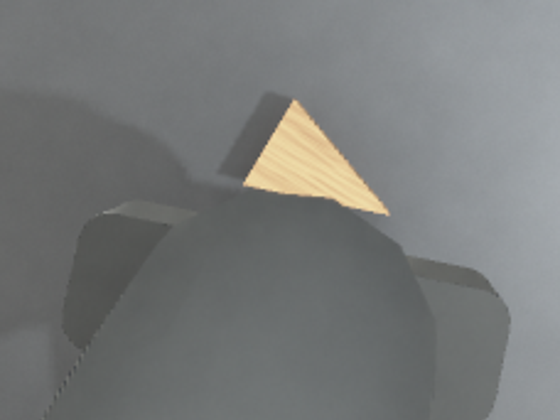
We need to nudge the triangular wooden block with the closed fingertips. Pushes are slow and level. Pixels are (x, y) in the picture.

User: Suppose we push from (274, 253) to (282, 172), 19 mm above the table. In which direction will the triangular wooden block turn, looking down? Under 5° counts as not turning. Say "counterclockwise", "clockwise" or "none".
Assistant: clockwise

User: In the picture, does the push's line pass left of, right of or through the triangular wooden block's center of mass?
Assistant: Left of it

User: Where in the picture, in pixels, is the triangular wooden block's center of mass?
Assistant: (310, 164)

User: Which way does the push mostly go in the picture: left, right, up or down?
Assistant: up
